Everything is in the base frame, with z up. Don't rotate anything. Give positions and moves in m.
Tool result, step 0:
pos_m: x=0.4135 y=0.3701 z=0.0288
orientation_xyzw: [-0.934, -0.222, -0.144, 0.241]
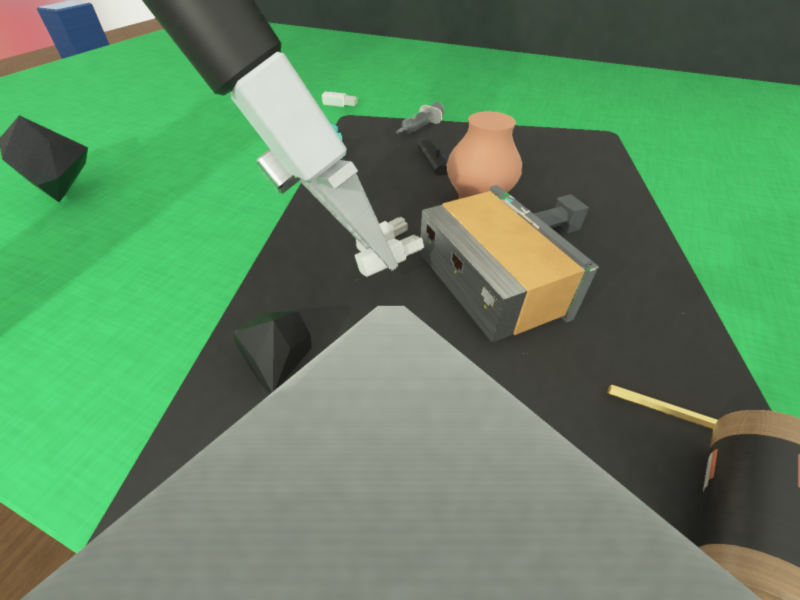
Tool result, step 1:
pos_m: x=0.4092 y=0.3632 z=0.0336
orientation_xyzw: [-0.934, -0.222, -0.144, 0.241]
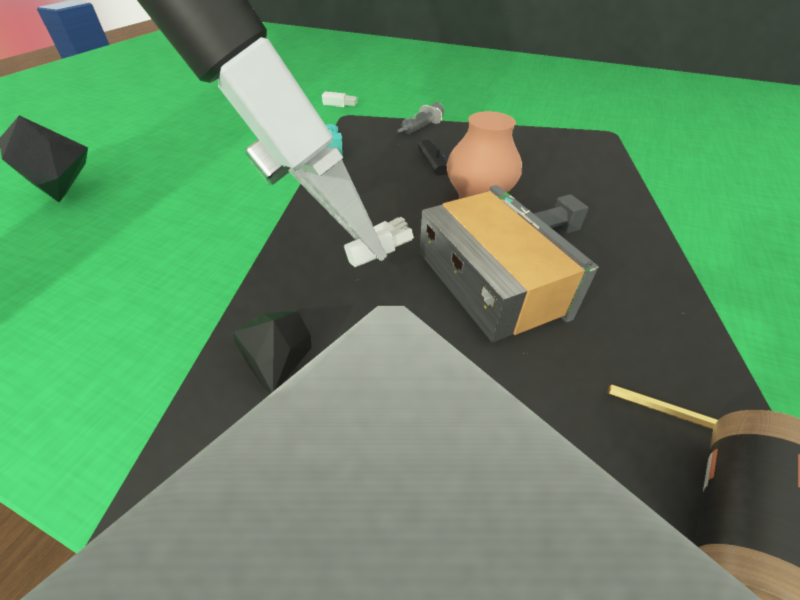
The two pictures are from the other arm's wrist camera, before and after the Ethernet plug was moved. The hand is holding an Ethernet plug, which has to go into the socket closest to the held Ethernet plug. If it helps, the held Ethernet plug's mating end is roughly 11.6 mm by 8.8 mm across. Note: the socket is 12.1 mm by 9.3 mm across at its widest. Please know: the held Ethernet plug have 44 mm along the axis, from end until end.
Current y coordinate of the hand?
0.3632 m
